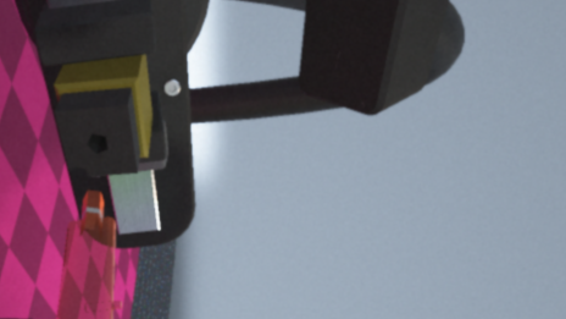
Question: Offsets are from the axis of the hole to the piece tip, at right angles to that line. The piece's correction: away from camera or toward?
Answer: Toward the camera.
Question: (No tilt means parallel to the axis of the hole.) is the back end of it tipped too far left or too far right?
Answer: right
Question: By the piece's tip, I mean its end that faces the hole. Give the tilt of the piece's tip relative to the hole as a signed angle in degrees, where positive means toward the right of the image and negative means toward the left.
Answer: -6°
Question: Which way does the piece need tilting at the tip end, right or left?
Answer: Right
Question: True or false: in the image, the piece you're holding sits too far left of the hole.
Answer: False
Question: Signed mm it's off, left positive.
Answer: -1.7 mm
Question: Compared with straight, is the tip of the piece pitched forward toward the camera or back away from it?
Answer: The tip is pitched forward toward the camera.
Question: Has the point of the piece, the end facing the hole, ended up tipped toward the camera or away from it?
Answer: Toward the camera
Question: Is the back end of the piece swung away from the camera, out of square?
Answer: Yes
